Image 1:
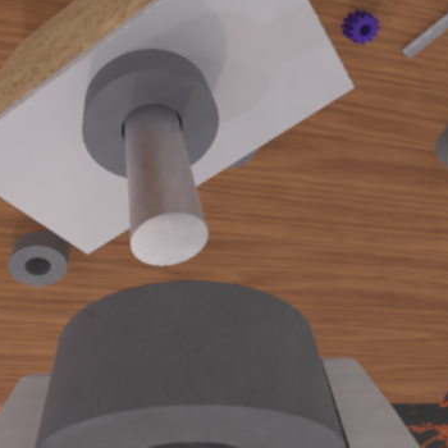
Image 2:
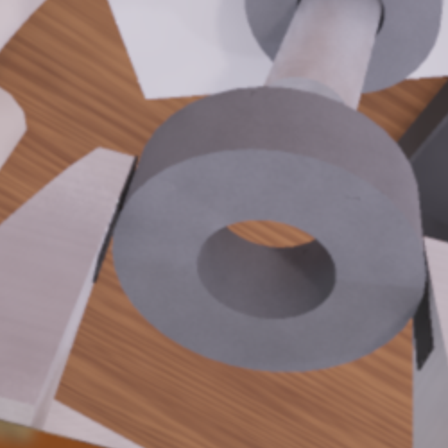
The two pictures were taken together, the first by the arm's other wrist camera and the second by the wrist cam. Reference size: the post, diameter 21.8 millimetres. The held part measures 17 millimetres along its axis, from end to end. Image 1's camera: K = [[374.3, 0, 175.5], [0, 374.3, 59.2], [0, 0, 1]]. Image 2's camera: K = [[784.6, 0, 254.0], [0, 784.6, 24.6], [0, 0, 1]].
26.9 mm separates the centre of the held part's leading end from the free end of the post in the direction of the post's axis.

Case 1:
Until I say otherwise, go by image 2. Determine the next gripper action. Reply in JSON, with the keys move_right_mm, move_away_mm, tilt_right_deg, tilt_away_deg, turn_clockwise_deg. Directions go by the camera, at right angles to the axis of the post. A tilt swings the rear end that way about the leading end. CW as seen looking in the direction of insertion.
{"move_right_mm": -0.2, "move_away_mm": 0.0, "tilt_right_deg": -8, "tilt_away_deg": 2, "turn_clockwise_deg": 0}

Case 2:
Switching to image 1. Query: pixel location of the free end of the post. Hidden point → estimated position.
(169, 240)

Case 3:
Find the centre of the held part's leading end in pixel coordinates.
(186, 350)

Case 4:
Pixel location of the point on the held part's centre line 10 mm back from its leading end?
(188, 410)

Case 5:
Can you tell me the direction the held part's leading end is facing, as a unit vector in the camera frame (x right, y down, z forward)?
[-0.01, -0.51, 0.86]

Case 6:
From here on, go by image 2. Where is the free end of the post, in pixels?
(302, 118)

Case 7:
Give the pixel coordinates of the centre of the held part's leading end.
(274, 201)

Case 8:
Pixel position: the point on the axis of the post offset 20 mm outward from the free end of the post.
(282, 177)

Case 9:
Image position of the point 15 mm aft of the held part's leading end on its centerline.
(267, 261)

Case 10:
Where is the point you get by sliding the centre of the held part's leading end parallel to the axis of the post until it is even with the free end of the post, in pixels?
(303, 118)

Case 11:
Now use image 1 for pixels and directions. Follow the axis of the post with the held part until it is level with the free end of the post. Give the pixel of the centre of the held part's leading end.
(169, 240)

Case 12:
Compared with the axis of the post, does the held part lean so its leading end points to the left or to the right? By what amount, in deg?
right, 8°

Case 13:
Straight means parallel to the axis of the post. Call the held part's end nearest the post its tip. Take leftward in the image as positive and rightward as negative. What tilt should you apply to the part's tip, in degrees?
8°
